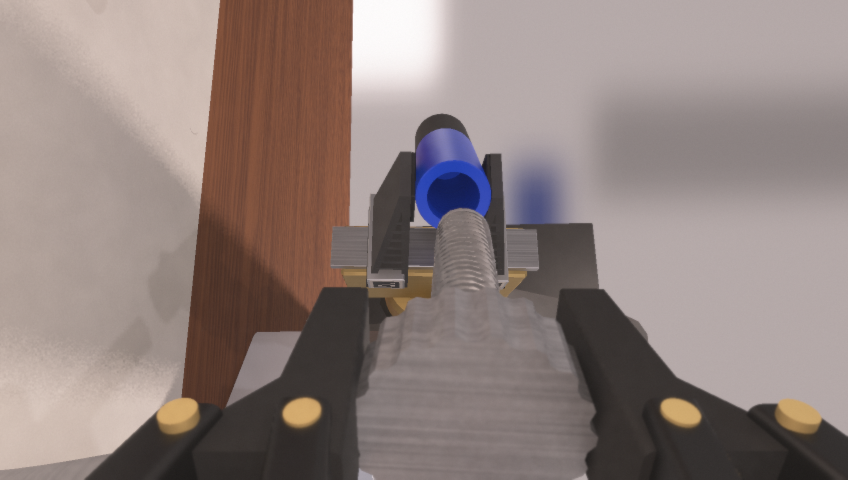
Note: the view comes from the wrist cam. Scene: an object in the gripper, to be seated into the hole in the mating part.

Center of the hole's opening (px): (453, 197)
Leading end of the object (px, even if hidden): (463, 232)
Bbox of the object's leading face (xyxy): [438, 209, 487, 254]
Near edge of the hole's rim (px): (448, 172)
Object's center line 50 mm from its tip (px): (466, 330)
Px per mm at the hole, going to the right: 3.2
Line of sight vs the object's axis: 23.8 deg
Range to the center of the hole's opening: 16.5 cm
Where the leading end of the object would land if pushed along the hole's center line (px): (458, 212)
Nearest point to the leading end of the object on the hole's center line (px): (457, 215)

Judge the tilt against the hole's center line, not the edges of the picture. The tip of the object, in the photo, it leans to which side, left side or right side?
right

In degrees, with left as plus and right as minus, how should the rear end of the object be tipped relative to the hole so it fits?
-4.1°

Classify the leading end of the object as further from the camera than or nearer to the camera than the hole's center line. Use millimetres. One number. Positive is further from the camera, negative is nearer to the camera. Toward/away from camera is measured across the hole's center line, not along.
5

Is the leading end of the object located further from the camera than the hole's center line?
Yes
